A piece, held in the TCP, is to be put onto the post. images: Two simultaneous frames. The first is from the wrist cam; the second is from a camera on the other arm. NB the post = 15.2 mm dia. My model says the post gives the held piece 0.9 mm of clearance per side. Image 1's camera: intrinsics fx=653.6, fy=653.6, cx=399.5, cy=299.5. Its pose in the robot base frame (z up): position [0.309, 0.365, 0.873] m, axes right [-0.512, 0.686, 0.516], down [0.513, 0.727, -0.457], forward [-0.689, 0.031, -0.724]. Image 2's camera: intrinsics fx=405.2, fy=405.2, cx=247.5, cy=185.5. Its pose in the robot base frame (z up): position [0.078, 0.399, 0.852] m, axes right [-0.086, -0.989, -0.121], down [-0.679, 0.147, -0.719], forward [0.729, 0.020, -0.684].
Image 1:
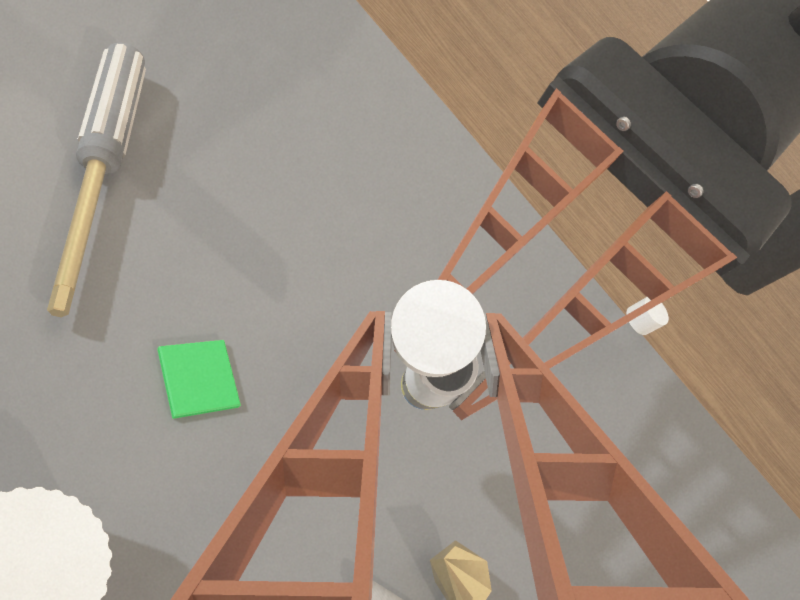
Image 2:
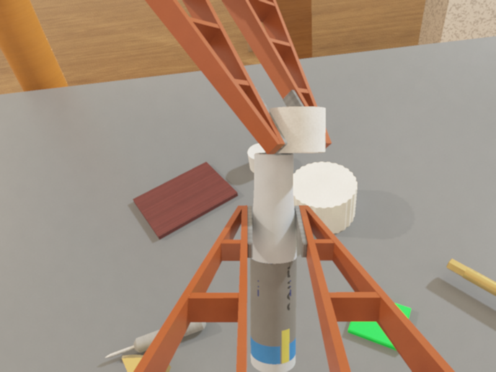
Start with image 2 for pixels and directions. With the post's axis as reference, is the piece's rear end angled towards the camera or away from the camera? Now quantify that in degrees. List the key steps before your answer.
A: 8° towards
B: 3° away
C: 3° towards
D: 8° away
If it were straight, the piece would be seen about 86° from end-on
It's seen about 89° from end-on
Its rear end leans 89 - 86 = 3° away from the camera, so its leading end points towards the camera
Answer: B
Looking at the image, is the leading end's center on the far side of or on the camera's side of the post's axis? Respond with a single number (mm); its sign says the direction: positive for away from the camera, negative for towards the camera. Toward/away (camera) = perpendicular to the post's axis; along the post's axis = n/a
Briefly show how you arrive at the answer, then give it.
Leading end at (296, 152), post at (273, 153)
Gap along the axis ≈ 0.5 mm
Pushed straight on, it lands at (296, 153)
Its miss has a component of 0.4 px towards the camera
Scale that way ≈ 0.17 px/mm
Offset = 0.4 / 0.17 = 2.4 mm
Answer: -2.4
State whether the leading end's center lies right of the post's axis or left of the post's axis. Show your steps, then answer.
Leading end at (296, 152), post at (273, 153)
Gap along the axis ≈ 0.5 mm
Pushed straight on, it lands at (296, 153)
Its miss has a component of 22.2 px right
Scale that way ≈ 2.64 px/mm
Offset = 22.2 / 2.64 = 8.4 mm
Answer: Right
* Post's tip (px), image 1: (448, 366)
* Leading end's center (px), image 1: (434, 334)
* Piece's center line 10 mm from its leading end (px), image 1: (436, 329)
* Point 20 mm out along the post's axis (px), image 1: (457, 358)
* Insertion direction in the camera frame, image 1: [-0.03, 0.18, 0.98]
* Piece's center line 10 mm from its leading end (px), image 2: (296, 125)
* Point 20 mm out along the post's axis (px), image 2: (273, 100)
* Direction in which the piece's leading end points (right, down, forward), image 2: [0.01, 0.99, 0.11]
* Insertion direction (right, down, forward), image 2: [0.01, 0.99, 0.14]
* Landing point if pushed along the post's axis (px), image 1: (434, 334)
